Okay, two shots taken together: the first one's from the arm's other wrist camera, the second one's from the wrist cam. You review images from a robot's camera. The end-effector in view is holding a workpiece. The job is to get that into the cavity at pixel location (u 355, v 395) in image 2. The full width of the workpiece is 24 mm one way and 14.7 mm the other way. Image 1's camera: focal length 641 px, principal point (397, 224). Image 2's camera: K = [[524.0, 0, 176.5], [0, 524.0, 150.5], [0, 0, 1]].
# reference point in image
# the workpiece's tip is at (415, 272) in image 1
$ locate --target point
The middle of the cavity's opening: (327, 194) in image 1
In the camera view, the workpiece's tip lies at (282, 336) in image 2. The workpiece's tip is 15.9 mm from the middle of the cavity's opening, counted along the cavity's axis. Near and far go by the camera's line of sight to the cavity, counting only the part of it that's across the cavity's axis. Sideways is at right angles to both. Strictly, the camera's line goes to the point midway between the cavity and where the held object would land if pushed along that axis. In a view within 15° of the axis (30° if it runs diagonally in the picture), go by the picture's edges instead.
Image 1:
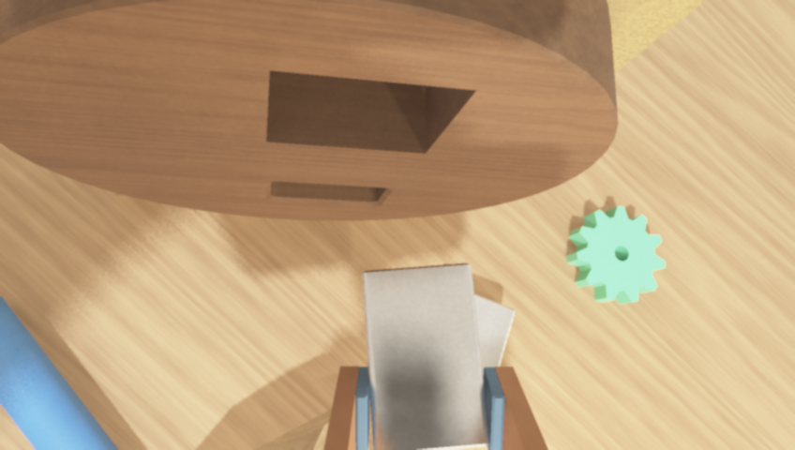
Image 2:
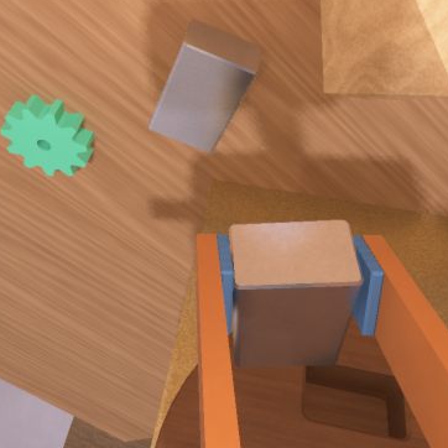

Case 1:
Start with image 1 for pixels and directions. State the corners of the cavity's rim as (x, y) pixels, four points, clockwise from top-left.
(271, 182), (389, 189), (376, 206), (270, 200)
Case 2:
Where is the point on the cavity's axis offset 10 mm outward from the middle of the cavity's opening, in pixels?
(326, 239)
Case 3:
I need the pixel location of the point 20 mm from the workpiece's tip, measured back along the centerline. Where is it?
(423, 361)
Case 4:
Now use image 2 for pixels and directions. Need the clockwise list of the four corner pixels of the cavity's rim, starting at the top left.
(307, 356), (403, 376), (408, 439), (304, 416)
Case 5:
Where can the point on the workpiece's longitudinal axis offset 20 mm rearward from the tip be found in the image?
(287, 297)
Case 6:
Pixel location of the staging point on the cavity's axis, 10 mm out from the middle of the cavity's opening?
(364, 379)
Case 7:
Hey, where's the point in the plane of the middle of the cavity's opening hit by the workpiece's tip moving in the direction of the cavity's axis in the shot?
(274, 364)
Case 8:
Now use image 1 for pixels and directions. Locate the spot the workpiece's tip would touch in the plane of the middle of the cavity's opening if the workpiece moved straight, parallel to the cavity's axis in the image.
(415, 204)
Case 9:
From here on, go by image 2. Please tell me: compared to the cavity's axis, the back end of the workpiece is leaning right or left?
Left
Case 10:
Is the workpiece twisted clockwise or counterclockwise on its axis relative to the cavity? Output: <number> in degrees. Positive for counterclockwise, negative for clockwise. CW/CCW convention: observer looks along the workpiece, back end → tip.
+11.8
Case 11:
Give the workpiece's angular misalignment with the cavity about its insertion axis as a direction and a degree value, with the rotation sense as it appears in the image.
anticlockwise 11.8 deg
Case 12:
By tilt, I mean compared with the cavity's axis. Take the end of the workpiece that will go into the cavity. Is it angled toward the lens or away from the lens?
Away from the lens
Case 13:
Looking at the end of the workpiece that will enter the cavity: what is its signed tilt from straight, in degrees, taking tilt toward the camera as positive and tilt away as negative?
-4.2°
